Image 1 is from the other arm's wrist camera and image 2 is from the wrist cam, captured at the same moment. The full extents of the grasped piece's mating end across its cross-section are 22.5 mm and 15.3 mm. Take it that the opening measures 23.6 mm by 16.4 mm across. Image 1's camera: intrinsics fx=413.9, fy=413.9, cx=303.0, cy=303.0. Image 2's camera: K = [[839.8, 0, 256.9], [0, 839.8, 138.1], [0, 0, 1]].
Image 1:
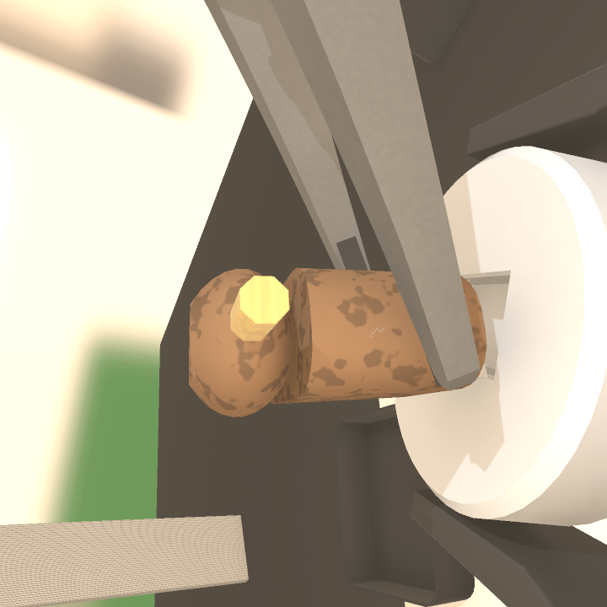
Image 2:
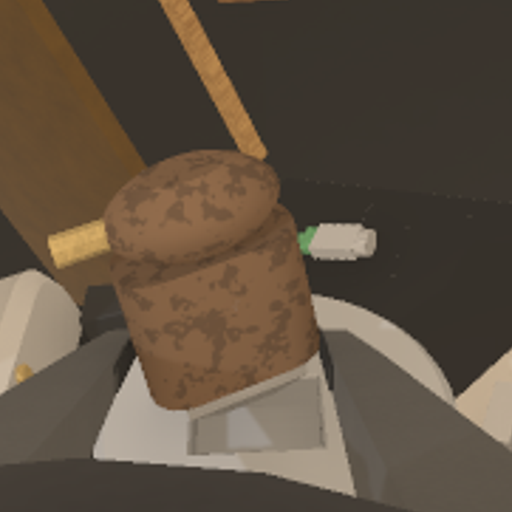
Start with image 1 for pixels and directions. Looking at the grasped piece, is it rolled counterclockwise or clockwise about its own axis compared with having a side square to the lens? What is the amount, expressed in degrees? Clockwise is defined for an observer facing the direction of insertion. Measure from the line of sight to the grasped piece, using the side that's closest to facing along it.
counterclockwise, 11°

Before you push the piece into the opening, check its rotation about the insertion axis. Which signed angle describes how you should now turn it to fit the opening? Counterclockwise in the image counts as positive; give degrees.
-18°

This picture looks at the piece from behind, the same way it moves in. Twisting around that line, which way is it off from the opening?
Counterclockwise.

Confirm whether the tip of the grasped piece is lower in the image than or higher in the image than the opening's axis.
lower

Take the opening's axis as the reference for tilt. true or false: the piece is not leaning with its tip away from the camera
false

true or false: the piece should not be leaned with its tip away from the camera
true

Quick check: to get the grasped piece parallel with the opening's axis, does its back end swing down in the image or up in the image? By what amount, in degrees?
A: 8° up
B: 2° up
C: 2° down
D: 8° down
A

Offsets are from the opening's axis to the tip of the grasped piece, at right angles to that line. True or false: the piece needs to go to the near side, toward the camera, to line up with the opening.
False

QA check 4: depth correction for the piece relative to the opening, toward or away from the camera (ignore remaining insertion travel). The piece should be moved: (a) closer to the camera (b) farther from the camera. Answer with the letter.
b

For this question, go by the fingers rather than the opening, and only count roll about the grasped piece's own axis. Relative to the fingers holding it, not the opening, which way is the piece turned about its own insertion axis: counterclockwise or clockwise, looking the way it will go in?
Counterclockwise

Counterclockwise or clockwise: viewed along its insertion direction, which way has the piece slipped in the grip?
It has slipped counterclockwise in the grip.
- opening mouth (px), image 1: [462, 320]
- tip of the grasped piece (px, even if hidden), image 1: [459, 341]
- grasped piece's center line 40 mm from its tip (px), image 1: [238, 343]
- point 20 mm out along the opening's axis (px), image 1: [360, 304]
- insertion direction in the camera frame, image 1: [0.98, 0.15, 0.13]
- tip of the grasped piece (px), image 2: [243, 392]
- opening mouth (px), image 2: [256, 412]
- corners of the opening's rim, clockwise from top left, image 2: [194, 382], [316, 375], [323, 445], [190, 452]
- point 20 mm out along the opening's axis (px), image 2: [248, 331]
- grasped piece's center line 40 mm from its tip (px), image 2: [191, 206]
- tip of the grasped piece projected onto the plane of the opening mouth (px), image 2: [243, 397]
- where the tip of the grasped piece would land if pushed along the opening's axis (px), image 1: [465, 342]
